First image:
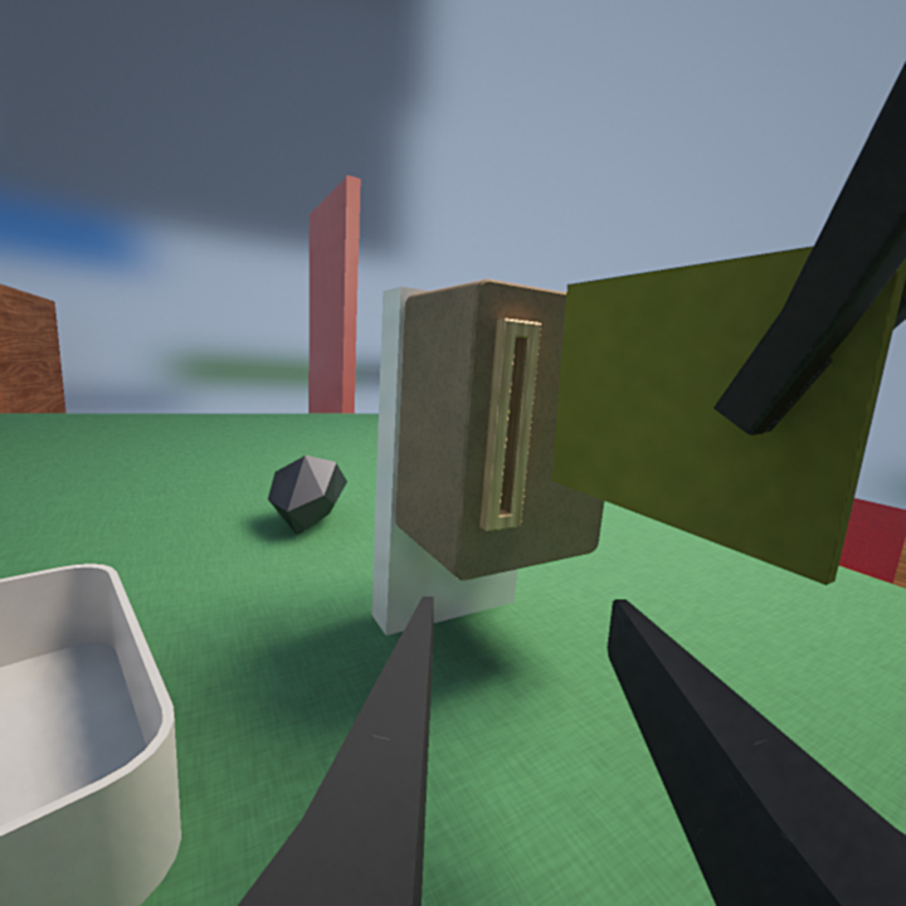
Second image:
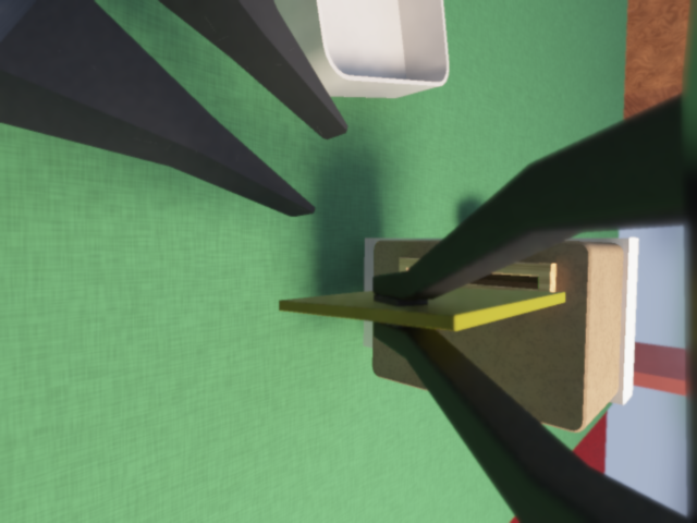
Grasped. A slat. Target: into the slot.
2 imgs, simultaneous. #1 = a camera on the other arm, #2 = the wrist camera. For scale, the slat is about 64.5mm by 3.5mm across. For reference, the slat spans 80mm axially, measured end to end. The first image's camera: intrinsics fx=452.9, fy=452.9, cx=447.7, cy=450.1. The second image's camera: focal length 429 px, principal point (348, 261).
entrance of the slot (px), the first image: (514, 429)
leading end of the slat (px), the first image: (562, 387)
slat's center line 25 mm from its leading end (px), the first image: (623, 394)
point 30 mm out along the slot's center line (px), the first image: (572, 445)
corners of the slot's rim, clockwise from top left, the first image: (516, 336), (528, 337), (511, 514), (500, 515)
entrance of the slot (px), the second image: (464, 278)
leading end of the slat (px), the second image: (481, 293)
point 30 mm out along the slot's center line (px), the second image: (430, 281)
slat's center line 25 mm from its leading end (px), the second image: (450, 297)
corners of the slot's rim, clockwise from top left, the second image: (406, 268), (537, 276), (537, 289), (406, 279)
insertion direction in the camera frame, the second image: [0.68, -0.02, 0.73]
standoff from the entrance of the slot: 18.1 mm
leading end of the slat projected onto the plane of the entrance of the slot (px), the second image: (500, 290)
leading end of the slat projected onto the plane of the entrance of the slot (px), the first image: (527, 382)
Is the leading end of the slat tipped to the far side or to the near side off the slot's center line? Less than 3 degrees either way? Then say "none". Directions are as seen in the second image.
none
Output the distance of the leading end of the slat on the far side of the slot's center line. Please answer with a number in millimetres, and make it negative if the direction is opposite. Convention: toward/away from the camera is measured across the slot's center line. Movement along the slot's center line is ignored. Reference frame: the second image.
-16.1
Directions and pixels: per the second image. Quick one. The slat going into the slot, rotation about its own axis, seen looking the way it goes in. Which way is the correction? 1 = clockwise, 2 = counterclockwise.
1
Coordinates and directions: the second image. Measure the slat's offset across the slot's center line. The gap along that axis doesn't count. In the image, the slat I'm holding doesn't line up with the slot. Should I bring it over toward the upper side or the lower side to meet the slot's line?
upper
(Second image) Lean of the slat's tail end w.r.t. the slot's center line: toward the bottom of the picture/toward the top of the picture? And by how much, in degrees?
0 degrees
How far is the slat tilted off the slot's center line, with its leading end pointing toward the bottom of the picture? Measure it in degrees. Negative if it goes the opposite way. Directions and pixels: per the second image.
0
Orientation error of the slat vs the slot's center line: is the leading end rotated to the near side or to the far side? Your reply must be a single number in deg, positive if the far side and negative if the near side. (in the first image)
0
